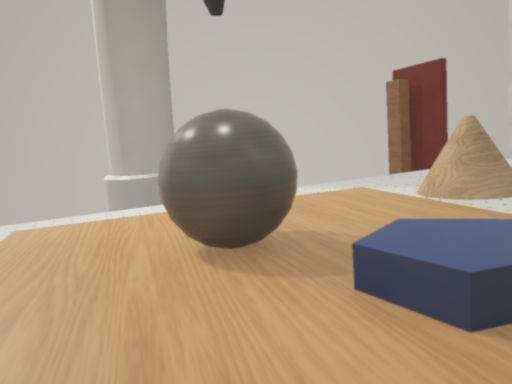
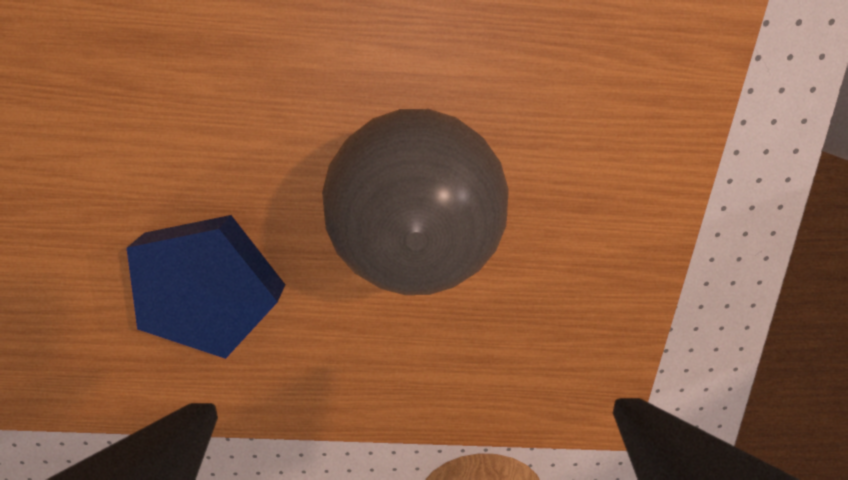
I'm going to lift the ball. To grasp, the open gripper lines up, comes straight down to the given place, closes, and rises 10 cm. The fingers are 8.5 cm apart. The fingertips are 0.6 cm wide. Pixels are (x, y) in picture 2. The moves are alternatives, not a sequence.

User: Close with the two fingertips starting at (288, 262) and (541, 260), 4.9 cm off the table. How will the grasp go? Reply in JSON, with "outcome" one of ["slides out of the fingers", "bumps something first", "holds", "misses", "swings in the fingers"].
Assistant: {"outcome": "slides out of the fingers"}

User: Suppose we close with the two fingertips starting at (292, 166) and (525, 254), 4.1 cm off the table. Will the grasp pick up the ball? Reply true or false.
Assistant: true

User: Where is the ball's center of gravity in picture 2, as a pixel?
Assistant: (415, 203)
